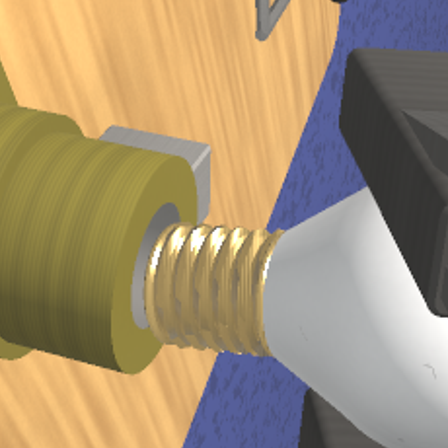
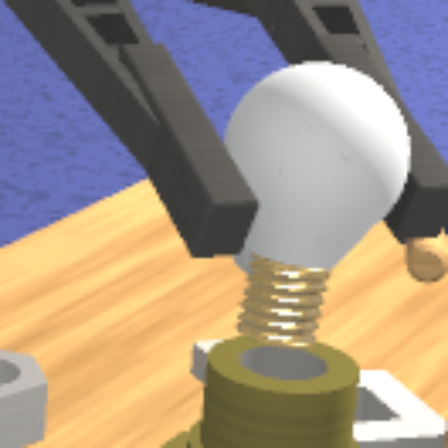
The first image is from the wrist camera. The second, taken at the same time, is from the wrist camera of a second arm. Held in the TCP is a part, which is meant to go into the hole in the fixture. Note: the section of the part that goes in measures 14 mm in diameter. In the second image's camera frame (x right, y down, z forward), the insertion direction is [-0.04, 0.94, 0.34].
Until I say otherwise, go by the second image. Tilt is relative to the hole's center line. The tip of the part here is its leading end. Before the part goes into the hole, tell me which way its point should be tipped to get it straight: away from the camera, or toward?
Away
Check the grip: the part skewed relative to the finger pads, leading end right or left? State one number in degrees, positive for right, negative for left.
-10
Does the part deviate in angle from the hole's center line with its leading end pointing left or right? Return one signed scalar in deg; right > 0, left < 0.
-6
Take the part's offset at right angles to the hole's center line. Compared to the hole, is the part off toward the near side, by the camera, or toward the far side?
Toward the far side, 3 mm.
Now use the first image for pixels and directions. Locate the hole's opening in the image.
(157, 265)
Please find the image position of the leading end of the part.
(170, 283)
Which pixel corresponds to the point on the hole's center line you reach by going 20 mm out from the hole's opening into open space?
(327, 305)
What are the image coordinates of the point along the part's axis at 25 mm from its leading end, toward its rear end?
(389, 304)
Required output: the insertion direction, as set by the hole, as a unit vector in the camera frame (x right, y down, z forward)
[-0.92, -0.20, 0.34]
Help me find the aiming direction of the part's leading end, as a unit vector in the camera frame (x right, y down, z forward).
[-0.88, -0.06, 0.47]
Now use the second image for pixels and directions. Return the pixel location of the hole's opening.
(283, 362)
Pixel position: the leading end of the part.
(274, 337)
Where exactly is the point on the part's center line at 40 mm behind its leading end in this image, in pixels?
(326, 106)
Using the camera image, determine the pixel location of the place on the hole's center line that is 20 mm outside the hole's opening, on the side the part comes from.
(295, 250)
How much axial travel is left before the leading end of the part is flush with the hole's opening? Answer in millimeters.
3 mm
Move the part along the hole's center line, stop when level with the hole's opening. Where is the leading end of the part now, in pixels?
(272, 354)
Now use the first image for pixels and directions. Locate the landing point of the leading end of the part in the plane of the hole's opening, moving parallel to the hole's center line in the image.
(144, 277)
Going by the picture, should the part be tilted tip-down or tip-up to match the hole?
tip-up
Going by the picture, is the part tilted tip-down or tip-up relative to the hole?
tip-down
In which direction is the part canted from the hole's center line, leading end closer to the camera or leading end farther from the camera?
farther
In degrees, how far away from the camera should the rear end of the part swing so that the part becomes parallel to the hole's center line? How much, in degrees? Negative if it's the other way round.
9
